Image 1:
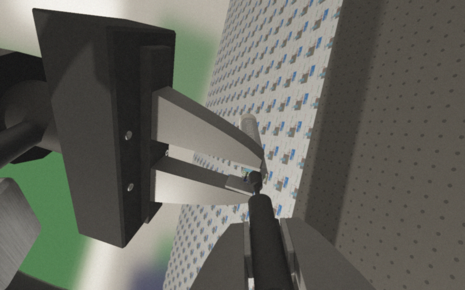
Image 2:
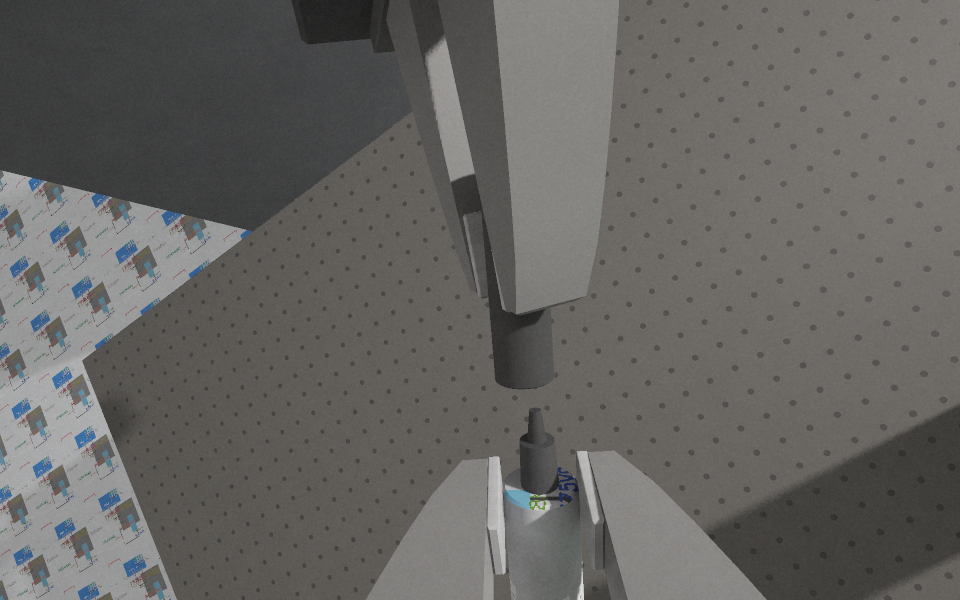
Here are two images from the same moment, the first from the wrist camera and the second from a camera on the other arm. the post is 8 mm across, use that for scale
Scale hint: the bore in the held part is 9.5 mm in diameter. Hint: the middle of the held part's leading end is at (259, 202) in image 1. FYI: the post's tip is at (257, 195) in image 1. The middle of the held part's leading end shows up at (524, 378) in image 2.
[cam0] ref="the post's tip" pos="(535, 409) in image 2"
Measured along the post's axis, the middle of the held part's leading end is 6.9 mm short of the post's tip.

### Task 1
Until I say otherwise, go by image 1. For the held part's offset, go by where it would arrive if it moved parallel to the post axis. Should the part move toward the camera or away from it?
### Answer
away

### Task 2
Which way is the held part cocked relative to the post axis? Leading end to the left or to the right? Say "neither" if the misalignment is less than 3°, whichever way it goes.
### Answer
neither

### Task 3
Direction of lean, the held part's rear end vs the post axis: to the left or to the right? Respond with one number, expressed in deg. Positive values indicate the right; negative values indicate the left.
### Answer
0

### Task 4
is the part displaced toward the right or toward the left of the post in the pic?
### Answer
toward the right

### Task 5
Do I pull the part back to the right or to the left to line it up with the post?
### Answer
left
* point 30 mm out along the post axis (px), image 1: (264, 245)
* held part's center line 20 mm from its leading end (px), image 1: (264, 236)
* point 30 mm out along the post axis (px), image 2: (525, 262)
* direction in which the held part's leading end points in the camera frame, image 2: [0.08, 0.98, 0.19]
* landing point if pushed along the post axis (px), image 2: (526, 410)
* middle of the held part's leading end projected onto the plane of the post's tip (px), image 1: (258, 192)
